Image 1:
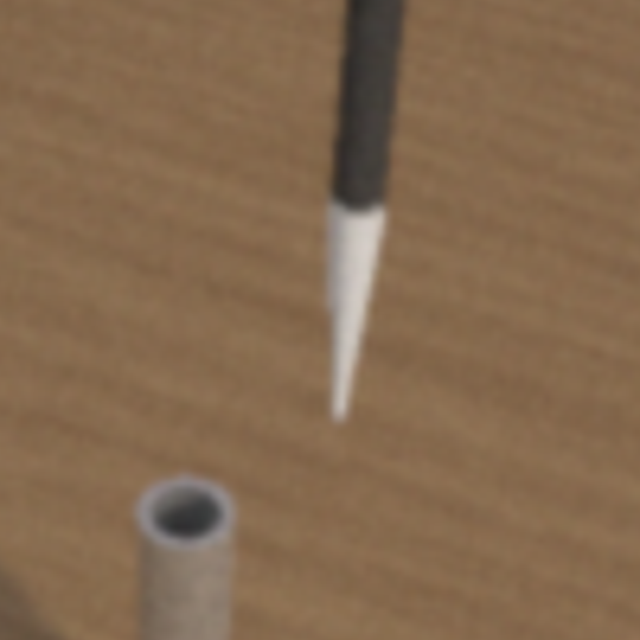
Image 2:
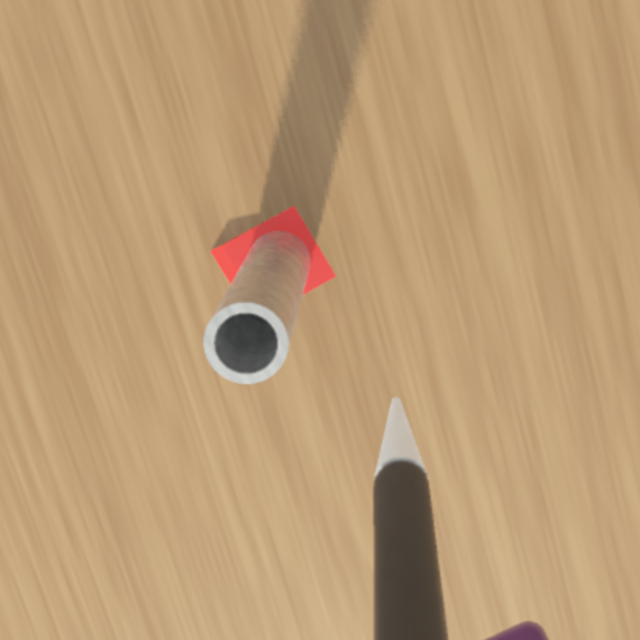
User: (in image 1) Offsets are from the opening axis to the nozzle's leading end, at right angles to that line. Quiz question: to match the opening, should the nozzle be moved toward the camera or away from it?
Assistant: Toward it
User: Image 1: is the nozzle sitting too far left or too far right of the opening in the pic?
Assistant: too far right
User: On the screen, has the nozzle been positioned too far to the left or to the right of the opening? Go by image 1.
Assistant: It has been positioned too far to the right.
